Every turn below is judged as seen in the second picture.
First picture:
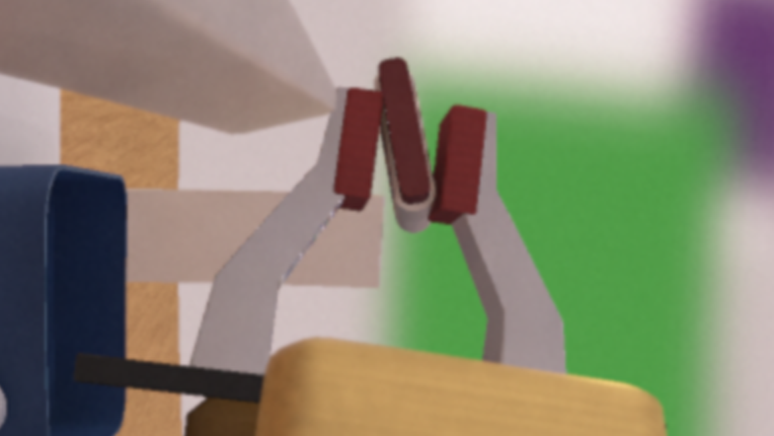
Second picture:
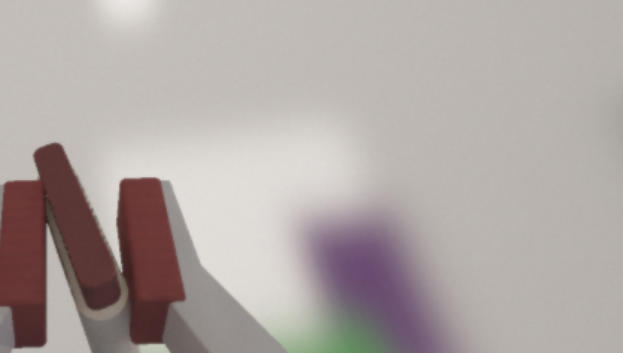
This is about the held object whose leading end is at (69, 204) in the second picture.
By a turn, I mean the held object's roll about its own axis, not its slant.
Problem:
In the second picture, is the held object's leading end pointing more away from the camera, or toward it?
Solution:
toward
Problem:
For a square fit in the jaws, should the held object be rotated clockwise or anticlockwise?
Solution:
clockwise
